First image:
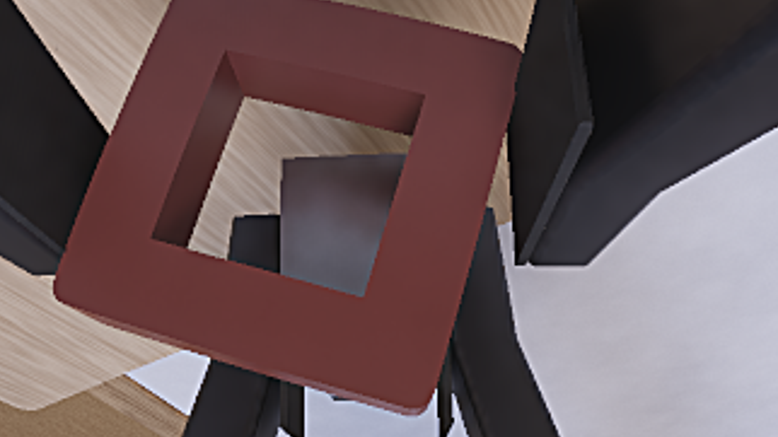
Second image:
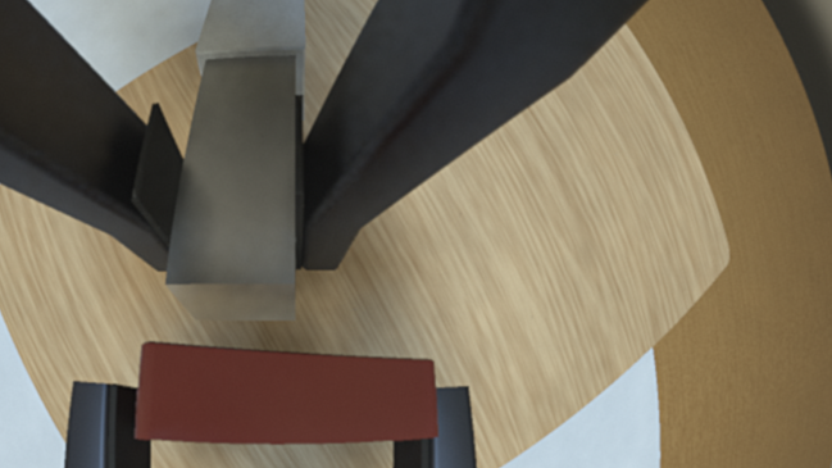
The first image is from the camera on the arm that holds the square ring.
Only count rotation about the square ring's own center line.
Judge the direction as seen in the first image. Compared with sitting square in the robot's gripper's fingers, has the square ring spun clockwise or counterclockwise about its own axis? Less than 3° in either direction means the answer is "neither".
clockwise
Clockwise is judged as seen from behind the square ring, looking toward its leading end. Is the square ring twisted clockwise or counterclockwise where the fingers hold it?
clockwise
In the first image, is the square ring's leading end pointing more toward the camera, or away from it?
away
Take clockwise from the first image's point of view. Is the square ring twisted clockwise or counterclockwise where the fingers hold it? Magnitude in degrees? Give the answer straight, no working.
clockwise, 17°
